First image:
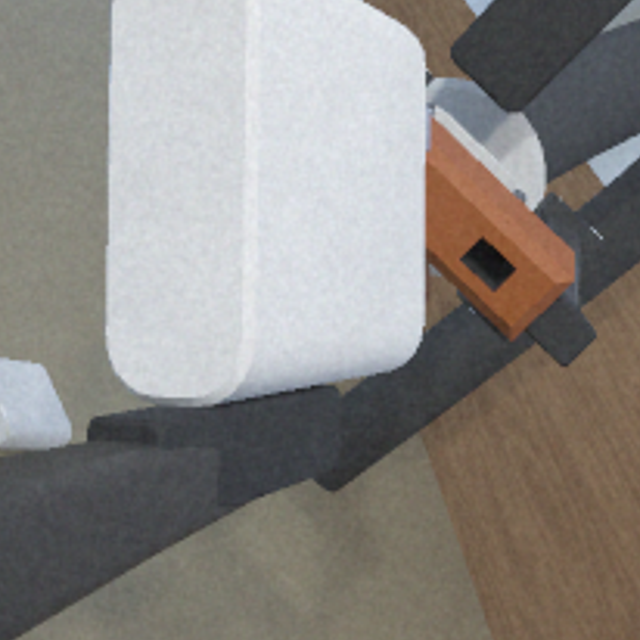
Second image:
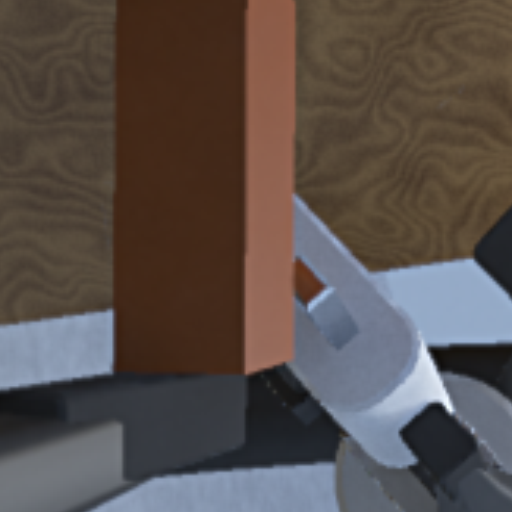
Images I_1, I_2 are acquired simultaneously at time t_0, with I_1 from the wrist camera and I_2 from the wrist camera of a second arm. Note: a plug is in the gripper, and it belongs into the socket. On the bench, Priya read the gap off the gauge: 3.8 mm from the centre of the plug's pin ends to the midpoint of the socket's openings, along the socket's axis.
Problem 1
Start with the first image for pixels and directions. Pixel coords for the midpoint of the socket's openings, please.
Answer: (435, 214)
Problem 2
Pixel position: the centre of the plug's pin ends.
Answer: (418, 205)
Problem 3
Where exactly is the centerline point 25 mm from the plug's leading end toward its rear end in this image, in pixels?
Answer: (347, 192)
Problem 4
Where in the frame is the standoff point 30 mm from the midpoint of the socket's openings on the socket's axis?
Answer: (406, 258)
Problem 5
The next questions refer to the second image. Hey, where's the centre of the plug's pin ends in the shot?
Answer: (248, 219)
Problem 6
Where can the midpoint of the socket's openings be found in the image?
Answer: (240, 194)
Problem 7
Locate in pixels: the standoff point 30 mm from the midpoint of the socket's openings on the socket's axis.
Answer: (299, 209)
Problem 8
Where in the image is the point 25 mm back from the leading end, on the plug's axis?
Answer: (295, 284)
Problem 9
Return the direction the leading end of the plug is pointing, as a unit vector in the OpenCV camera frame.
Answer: [-0.18, -0.35, -0.92]
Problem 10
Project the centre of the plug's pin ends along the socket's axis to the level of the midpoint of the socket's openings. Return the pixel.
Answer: (239, 217)
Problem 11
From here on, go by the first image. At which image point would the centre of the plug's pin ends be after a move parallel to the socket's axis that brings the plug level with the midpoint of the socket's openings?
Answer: (422, 201)
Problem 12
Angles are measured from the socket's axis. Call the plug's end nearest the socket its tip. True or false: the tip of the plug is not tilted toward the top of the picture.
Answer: True
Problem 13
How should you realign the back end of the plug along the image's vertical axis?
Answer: Tilt it down
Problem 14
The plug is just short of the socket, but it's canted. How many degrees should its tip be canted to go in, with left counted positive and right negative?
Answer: +13.5°
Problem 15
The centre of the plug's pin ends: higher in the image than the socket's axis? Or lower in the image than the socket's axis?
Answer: higher
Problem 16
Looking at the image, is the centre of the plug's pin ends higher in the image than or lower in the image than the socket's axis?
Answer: higher
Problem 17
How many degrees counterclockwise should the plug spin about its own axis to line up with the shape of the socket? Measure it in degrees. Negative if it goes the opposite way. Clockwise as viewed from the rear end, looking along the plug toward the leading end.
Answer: 43.7
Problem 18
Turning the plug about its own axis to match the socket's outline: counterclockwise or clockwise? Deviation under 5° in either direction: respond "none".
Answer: counterclockwise
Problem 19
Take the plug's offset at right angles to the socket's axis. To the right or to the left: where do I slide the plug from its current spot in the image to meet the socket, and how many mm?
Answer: To the right, 2.0 mm
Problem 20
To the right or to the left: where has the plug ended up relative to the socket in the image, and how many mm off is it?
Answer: To the left, 2.0 mm
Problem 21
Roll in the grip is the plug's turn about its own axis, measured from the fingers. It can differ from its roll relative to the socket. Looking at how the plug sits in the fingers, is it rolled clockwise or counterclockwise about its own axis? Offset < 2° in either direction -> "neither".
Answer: neither
